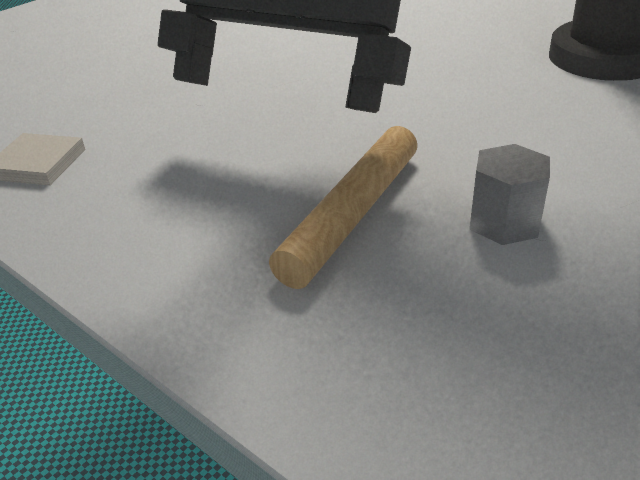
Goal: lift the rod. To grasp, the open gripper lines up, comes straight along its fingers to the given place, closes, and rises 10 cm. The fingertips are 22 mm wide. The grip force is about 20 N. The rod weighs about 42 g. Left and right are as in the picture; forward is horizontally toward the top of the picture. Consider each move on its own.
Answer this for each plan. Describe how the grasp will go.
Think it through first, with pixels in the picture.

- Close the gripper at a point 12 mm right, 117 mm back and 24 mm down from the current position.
Open fingertips: (198, 215) and (385, 261)
Their height above the table: 27 mm
Way in: clear.
The fingers overlap it by 3 mm from their tips.
They meet a corner or a slope.
That's too steep for friction to hold.
Answer: It slips out as the fingers close.

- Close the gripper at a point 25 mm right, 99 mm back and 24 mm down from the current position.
Open fingertips: (225, 196) and (408, 237)
Their height above the table: 27 mm
Way in: clear.
The fingers overlap it by 3 mm from their tips.
They meet a corner or a slope.
That's too steep for friction to hold.
Answer: It slips out of the fingers as they lift.
